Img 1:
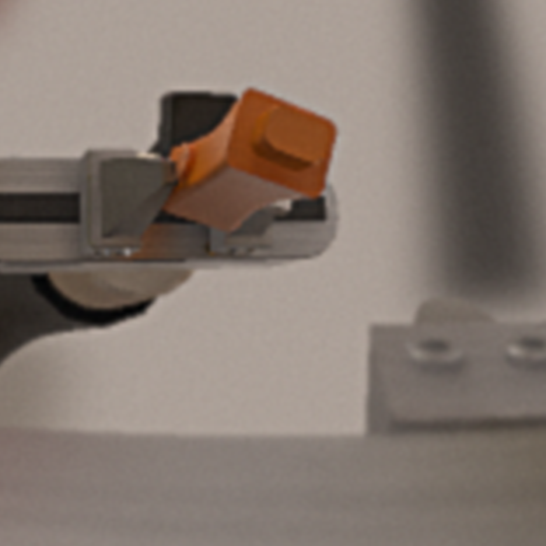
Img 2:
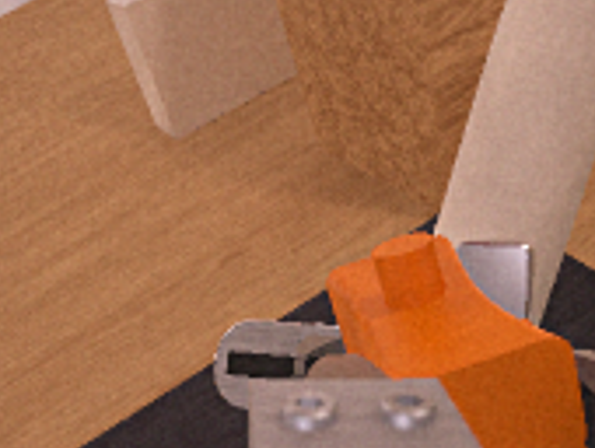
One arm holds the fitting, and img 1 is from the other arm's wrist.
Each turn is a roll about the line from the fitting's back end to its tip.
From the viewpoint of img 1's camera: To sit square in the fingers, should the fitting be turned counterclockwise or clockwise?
counterclockwise
